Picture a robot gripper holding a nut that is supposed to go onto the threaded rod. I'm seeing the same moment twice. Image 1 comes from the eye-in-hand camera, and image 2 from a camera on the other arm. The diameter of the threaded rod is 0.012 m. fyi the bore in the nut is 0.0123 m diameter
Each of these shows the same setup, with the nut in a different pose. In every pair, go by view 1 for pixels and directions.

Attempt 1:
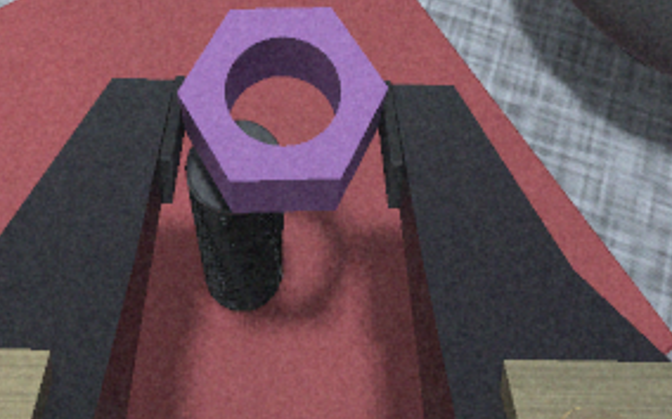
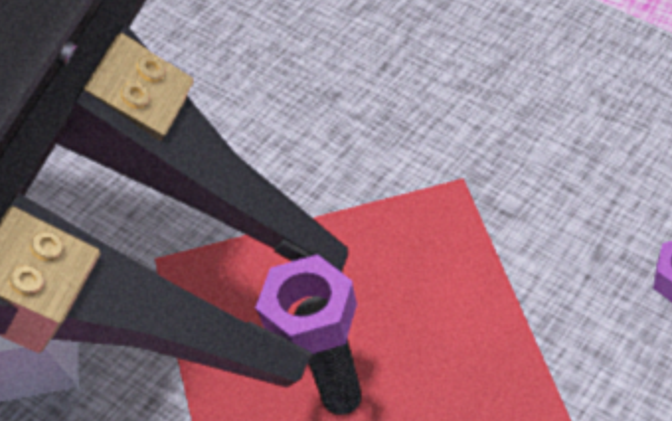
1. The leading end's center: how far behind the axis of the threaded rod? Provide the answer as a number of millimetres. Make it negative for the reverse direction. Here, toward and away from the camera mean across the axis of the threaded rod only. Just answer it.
+1.5
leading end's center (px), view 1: (282, 127)

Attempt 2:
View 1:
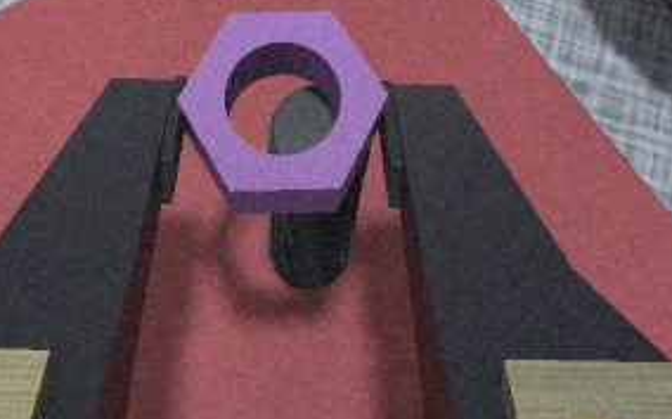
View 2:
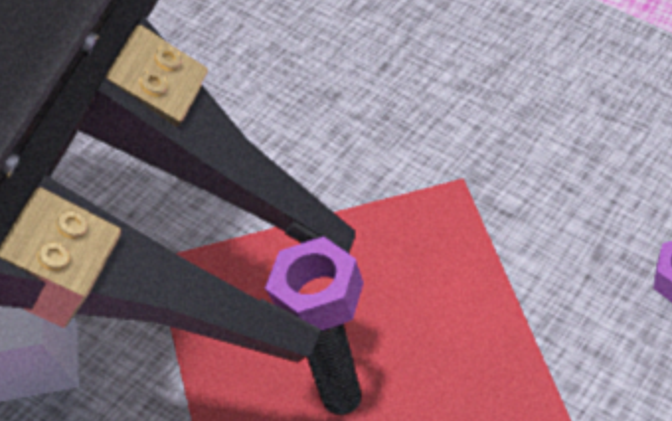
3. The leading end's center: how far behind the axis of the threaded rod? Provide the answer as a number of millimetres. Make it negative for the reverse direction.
-0.3
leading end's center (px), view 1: (282, 126)
